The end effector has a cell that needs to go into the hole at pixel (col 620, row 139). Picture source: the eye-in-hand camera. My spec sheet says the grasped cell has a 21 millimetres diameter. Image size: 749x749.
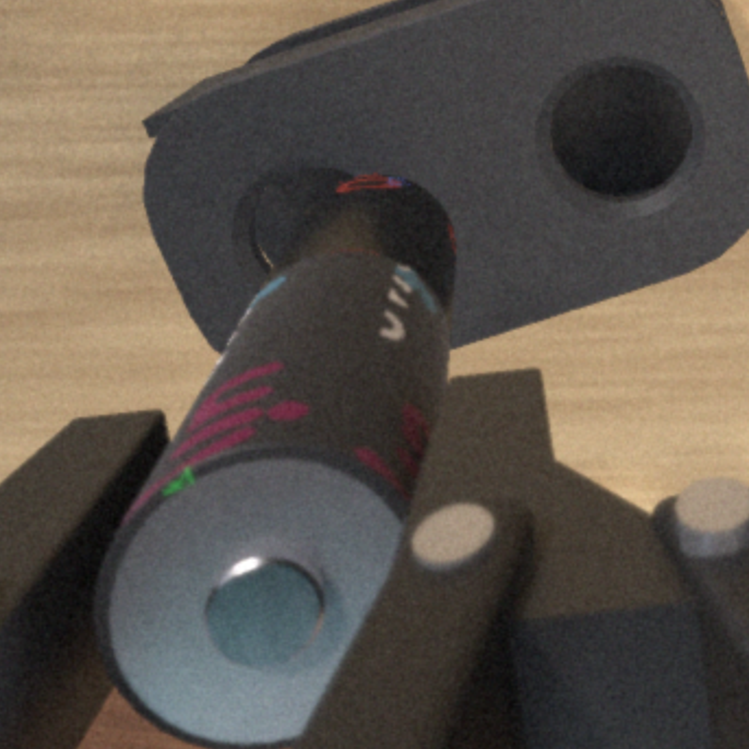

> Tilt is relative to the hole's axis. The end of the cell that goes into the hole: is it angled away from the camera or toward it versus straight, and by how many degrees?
Away from the camera, 9.7°

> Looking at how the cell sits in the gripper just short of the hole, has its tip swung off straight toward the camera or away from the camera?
Its tip has swung 9.7° away from the camera.

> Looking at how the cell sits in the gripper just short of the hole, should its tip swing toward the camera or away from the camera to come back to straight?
Its tip should swing 9.7° toward the camera.

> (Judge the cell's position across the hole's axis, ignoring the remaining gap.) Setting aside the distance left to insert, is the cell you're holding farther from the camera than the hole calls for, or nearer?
Farther

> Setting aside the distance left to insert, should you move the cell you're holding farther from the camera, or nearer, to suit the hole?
Nearer

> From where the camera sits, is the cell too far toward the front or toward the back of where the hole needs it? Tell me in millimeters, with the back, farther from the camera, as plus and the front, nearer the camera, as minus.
+18.1 mm

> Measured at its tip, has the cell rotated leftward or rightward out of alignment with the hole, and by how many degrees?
Leftward, 6.3°

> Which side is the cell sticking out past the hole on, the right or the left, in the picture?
left
